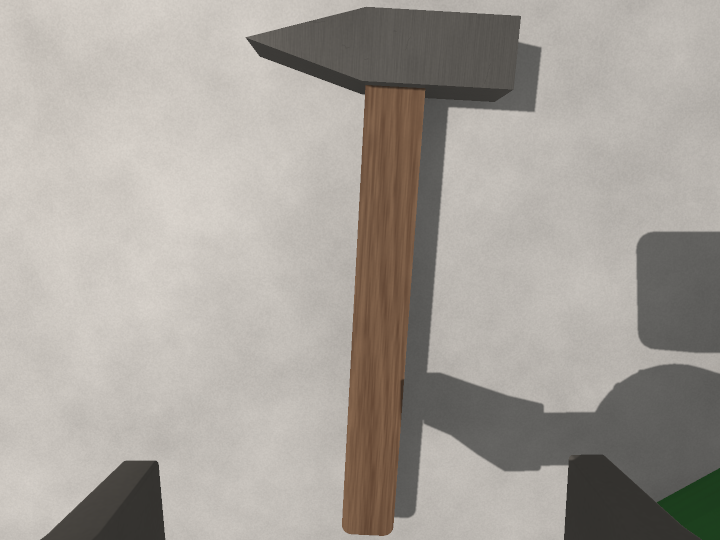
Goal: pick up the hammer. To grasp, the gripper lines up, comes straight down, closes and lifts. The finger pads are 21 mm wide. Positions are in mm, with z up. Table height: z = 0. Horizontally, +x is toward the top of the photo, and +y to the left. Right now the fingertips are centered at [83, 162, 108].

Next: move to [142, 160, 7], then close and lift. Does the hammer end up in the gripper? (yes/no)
yes

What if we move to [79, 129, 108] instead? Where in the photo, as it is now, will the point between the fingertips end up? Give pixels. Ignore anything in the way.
[540, 531]

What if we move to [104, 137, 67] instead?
[455, 338]
